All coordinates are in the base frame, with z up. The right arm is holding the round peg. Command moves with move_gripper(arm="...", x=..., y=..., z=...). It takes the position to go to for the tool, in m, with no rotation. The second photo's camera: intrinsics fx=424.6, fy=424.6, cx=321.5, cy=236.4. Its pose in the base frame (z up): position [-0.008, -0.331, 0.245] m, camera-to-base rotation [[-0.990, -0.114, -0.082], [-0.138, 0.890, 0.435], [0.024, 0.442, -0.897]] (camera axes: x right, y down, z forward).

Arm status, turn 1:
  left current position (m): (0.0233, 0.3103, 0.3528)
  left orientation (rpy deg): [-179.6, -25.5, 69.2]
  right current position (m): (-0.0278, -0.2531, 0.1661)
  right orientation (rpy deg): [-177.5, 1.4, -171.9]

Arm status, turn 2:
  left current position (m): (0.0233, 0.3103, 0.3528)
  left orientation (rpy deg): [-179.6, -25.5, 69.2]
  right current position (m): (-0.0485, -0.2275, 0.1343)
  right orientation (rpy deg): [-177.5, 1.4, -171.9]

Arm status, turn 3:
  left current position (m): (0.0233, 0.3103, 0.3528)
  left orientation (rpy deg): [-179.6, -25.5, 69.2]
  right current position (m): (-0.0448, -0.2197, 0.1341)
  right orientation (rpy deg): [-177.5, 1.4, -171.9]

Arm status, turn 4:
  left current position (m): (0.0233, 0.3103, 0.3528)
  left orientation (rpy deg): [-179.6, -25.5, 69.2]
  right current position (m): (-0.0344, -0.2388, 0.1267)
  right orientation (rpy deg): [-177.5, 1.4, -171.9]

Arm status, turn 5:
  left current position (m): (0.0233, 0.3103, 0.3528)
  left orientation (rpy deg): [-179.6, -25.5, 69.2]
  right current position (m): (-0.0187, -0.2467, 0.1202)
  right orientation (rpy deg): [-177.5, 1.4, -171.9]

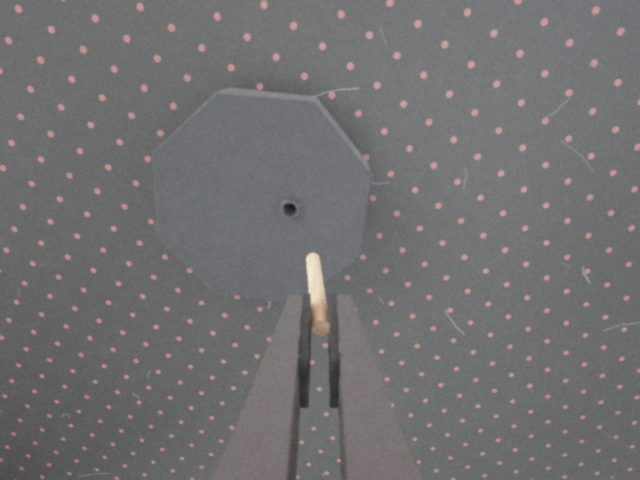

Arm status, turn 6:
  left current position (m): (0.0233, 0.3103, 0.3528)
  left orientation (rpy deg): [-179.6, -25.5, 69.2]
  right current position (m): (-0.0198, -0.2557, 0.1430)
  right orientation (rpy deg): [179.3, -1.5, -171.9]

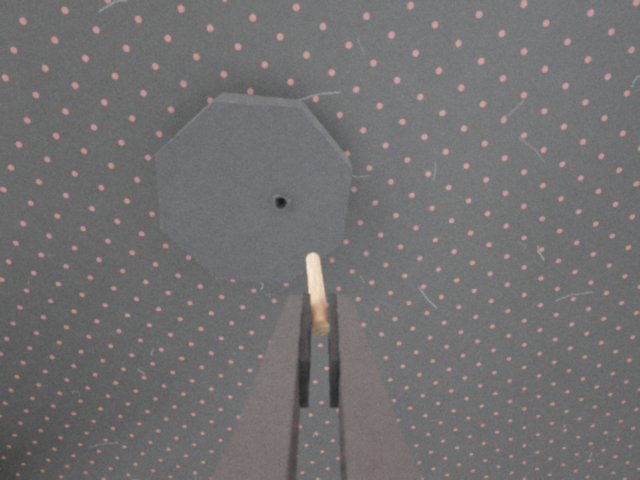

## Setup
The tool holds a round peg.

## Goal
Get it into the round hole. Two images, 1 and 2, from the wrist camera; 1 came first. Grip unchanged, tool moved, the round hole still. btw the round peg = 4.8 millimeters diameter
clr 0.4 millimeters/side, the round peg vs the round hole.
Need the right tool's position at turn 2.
(-0.0485, -0.2275, 0.1343)
